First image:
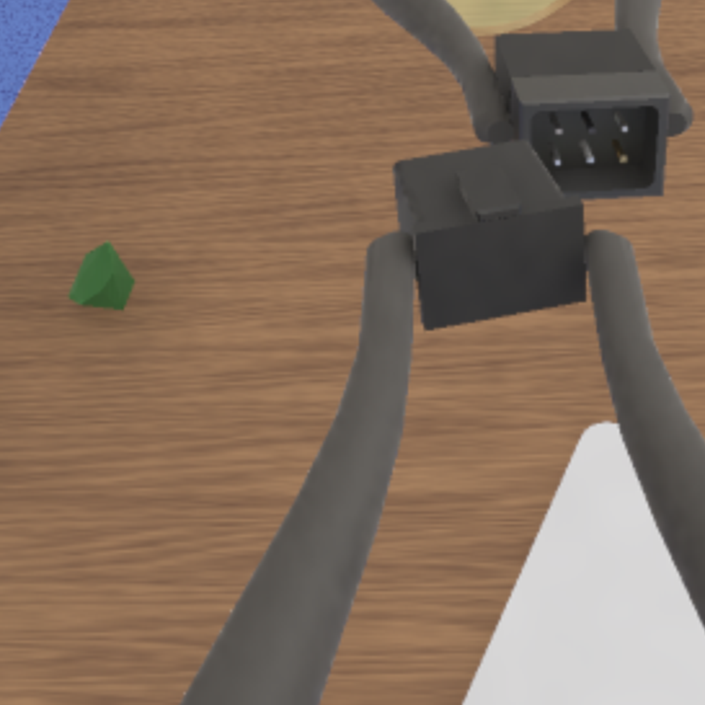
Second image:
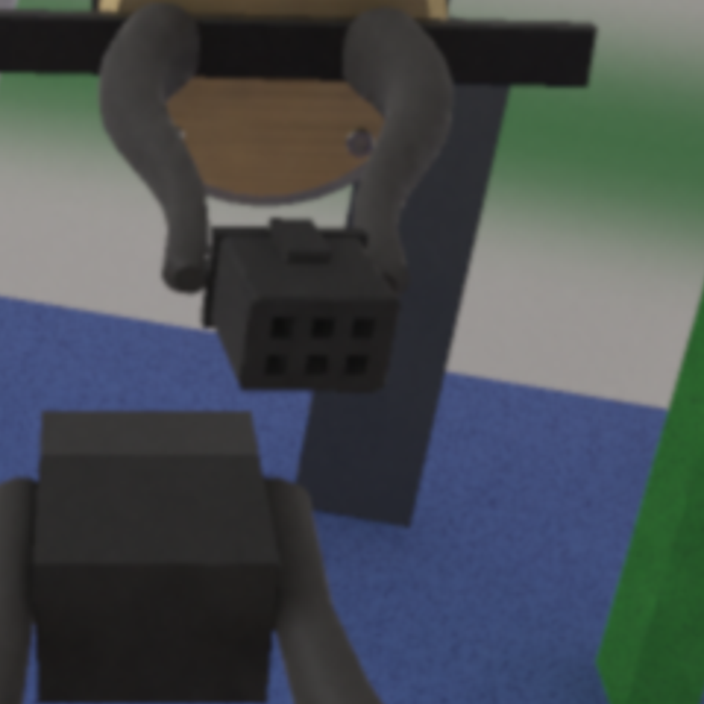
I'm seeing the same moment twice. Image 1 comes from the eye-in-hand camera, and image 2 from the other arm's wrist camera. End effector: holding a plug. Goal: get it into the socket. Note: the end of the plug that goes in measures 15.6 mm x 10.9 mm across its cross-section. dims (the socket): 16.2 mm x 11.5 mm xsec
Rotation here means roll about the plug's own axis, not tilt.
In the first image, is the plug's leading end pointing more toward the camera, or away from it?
away

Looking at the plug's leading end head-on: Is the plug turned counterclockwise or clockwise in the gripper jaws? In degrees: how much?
clockwise, 4 deg
